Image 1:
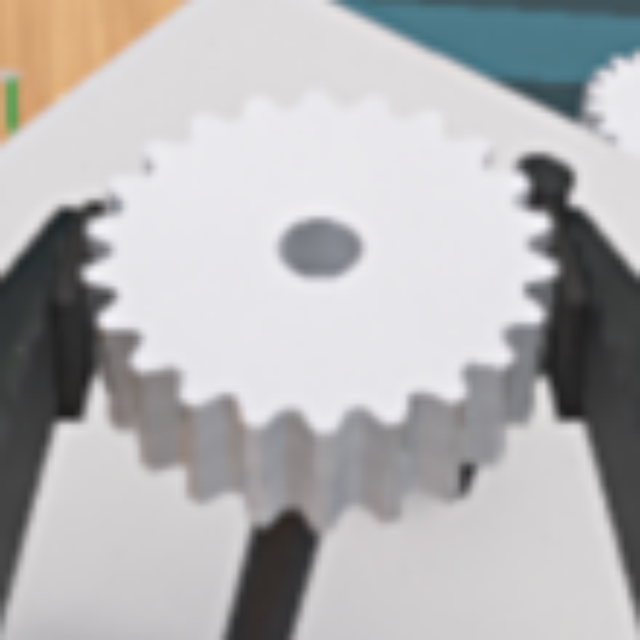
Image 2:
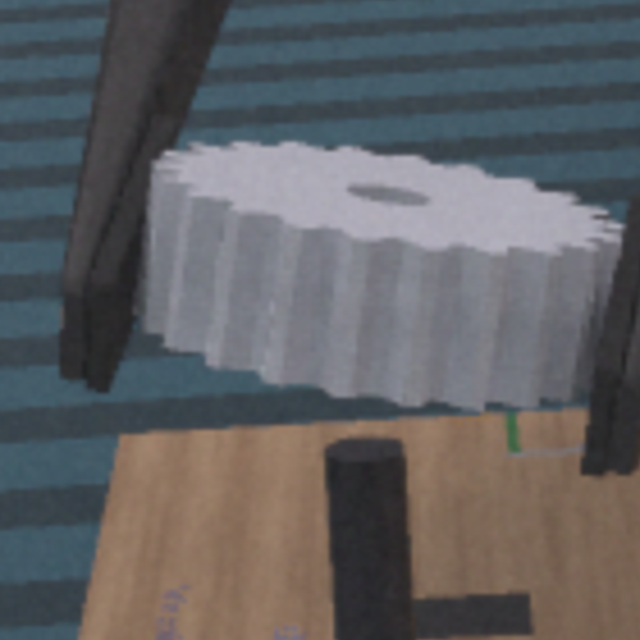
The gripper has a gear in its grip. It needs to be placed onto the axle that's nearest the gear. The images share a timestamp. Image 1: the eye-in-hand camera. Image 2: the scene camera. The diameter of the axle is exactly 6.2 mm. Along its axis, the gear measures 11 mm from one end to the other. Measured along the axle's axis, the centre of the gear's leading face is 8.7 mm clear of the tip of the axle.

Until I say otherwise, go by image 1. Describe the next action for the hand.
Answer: Swing the gear's top 10° right and 7° to the far side, pivoting on its bottom. Shift the gear 1.1 mm right and 1.1 mm to the near side. Then slide it straight on.
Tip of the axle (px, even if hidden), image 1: [310, 440]
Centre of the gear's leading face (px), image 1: [319, 350]
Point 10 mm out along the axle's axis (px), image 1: [334, 352]
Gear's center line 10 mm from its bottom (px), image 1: [319, 262]
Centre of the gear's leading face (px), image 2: [367, 343]
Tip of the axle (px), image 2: [364, 448]
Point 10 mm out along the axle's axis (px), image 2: [356, 322]
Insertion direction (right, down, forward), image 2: [0.05, 0.97, 0.23]
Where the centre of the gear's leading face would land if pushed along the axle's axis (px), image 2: [373, 454]
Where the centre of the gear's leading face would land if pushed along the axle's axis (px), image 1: [299, 427]
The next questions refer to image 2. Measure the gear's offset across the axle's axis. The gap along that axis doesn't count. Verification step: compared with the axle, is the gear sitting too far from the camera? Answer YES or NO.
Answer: NO
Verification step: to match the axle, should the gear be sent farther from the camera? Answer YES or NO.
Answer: YES
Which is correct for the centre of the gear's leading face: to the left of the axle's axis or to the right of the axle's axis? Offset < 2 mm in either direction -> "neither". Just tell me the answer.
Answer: neither
